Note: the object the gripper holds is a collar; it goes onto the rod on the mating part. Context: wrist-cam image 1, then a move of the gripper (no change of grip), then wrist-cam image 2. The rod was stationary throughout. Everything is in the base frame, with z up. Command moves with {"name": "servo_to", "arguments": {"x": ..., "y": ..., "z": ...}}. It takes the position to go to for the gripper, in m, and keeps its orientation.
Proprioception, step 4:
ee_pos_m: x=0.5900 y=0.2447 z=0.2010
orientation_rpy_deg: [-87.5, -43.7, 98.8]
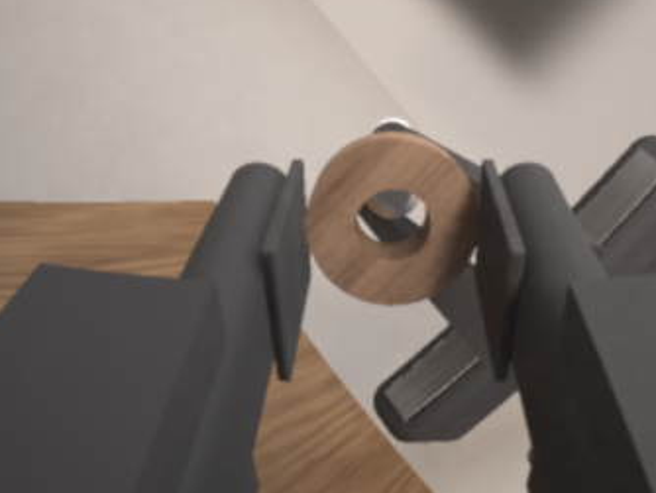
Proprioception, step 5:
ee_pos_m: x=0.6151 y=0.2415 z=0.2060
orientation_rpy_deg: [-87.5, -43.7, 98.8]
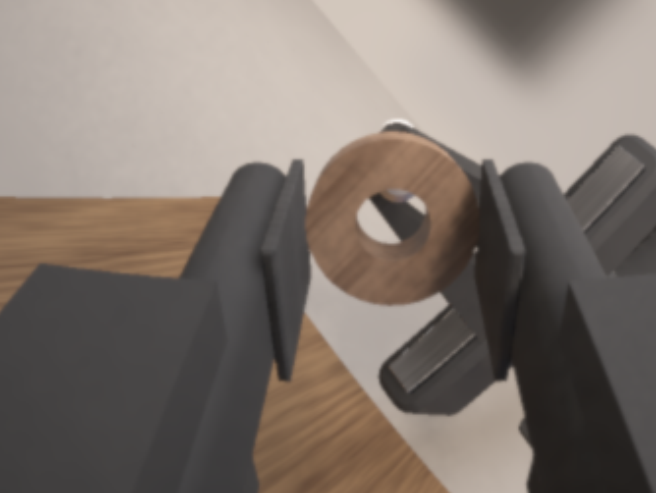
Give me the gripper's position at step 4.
x=0.5900 y=0.2447 z=0.2010
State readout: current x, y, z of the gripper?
x=0.6151 y=0.2415 z=0.2060
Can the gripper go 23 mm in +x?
{"name": "servo_to", "arguments": {"x": 0.6381, "y": 0.2415, "z": 0.2060}}
